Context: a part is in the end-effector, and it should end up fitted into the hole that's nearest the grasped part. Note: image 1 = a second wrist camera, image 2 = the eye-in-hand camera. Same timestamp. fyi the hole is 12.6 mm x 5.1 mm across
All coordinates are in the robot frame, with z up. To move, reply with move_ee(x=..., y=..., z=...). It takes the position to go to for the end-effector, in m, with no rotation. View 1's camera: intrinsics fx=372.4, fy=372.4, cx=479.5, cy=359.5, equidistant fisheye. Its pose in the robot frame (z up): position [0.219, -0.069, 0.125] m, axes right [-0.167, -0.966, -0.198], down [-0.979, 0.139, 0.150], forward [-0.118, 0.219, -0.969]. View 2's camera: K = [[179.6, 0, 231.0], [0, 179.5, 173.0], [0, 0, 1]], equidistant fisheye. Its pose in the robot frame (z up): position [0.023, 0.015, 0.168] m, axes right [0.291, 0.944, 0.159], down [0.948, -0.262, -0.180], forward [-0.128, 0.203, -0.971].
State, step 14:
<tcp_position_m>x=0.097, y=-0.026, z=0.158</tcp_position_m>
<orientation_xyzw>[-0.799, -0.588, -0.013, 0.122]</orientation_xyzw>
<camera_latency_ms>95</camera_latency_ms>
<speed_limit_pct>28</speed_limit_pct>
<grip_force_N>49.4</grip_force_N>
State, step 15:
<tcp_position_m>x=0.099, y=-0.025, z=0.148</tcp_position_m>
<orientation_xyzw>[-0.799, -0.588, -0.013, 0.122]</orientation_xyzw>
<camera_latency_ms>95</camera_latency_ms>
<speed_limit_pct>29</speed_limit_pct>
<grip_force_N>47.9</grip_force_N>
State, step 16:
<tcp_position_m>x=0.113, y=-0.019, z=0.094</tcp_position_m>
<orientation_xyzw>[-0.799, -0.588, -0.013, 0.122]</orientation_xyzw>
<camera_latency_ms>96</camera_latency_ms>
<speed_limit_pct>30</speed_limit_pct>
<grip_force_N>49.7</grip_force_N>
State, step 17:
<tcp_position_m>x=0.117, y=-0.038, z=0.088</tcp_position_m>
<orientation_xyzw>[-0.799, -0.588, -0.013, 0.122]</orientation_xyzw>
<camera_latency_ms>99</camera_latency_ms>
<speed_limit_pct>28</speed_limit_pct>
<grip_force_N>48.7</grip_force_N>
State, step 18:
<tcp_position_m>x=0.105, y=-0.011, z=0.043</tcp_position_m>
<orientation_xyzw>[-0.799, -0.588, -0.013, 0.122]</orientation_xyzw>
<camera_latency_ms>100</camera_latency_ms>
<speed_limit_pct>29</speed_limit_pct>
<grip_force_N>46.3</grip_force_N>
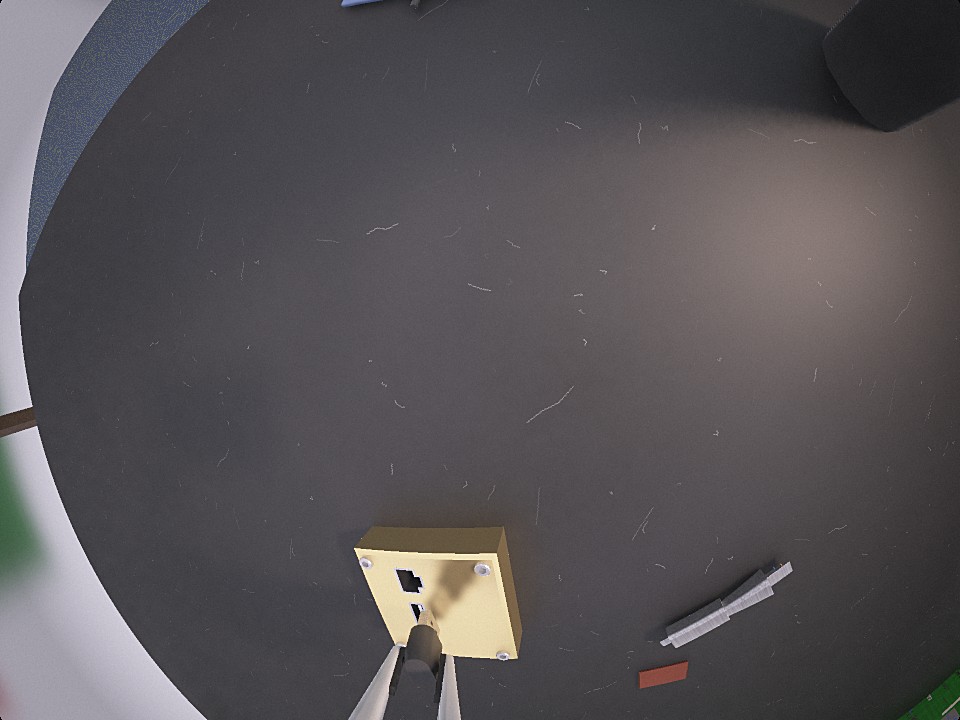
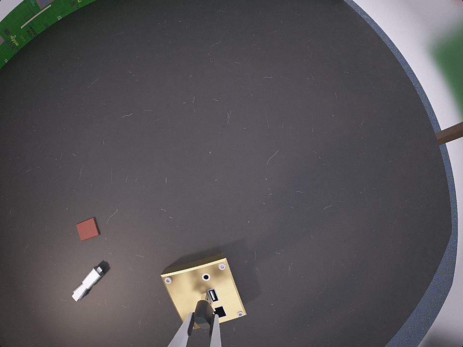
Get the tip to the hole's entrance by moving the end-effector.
move_ee(x=0.106, y=-0.005, z=0.040)

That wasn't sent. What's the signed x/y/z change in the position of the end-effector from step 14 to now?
x=0.008, y=0.015, z=-0.115
